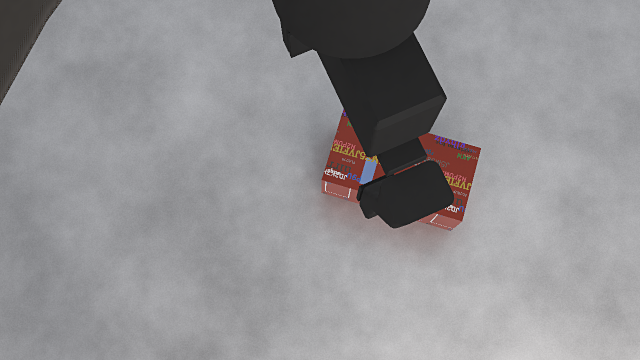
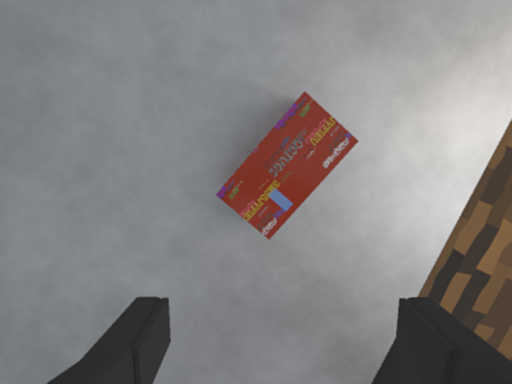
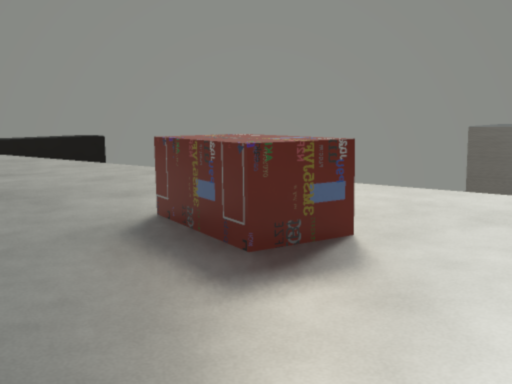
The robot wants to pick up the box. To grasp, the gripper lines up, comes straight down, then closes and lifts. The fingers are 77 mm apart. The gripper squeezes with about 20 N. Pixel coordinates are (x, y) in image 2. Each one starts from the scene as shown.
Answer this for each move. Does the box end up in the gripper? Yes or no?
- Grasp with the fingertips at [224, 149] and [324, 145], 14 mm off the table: No
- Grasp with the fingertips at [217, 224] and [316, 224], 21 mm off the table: No
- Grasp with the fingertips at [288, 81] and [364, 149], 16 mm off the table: Yes
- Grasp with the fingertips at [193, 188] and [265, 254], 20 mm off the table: No
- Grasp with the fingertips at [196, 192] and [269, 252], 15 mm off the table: No
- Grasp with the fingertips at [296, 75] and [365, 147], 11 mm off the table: No
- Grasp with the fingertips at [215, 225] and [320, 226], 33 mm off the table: No
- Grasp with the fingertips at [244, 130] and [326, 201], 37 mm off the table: Yes
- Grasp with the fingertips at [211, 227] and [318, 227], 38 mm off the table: No
